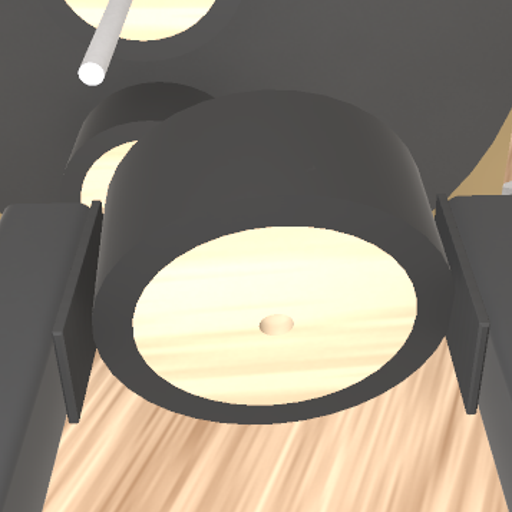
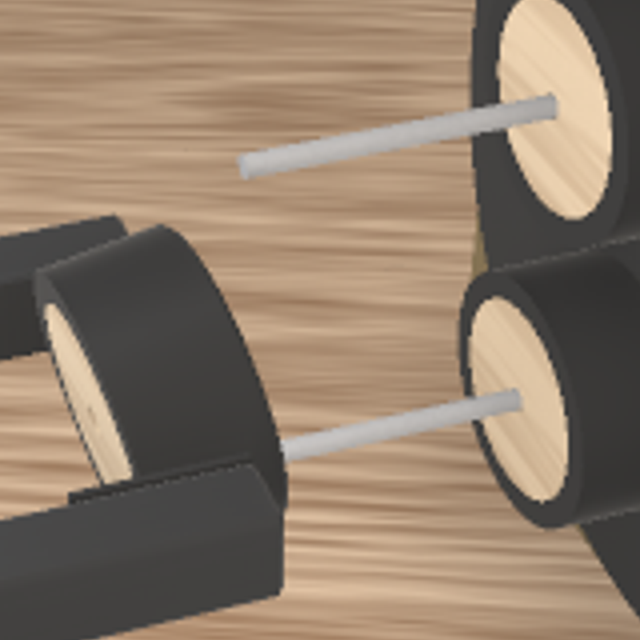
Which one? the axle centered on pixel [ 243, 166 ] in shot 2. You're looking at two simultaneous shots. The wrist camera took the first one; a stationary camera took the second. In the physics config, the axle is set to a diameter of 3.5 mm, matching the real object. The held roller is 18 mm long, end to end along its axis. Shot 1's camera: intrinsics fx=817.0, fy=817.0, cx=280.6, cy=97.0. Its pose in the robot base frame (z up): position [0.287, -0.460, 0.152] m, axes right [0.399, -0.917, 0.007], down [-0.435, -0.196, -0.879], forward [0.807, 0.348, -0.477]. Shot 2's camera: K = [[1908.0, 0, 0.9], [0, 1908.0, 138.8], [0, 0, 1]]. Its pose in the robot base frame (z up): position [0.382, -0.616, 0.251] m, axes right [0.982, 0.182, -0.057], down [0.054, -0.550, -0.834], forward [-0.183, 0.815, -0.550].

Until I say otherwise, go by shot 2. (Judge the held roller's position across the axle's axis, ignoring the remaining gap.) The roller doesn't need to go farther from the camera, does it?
Yes, it does.
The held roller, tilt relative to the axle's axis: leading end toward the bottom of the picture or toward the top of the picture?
Up
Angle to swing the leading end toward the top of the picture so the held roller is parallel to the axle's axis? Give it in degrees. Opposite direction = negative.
-10
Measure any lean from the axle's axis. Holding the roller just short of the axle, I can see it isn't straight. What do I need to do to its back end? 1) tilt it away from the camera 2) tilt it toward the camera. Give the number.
2
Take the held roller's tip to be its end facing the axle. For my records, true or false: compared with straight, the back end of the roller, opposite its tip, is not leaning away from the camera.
False
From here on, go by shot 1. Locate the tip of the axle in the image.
(91, 74)
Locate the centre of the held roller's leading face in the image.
(265, 211)
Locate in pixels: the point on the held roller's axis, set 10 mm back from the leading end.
(271, 270)
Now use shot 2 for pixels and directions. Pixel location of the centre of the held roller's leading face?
(220, 369)
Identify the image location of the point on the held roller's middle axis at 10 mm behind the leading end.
(150, 397)
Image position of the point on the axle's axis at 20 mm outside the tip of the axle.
(103, 193)
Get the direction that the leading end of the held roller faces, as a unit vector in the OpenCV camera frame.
[0.93, -0.35, 0.14]
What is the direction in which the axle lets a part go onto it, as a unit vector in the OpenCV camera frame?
[0.97, -0.18, 0.18]
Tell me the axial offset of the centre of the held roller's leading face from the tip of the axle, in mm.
11.4 mm
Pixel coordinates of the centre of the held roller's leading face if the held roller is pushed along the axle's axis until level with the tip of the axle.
(303, 351)
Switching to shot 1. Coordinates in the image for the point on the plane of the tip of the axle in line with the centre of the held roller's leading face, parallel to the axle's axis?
(264, 163)
